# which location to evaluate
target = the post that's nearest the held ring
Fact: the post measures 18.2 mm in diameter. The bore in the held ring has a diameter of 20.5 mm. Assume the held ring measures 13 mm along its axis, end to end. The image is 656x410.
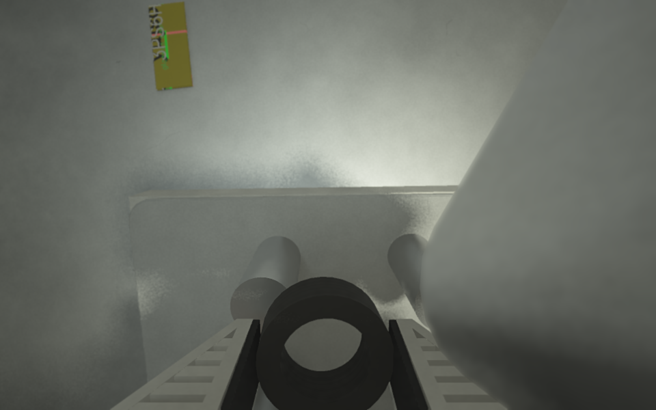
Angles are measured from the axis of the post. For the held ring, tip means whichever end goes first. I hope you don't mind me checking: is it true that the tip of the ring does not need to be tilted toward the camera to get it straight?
No
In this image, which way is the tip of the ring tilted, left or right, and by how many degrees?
Left, 2 degrees
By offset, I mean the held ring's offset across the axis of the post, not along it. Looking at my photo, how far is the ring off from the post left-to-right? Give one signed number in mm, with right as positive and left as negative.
+17.4 mm
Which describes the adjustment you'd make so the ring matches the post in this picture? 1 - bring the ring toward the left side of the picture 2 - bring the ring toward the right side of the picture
1
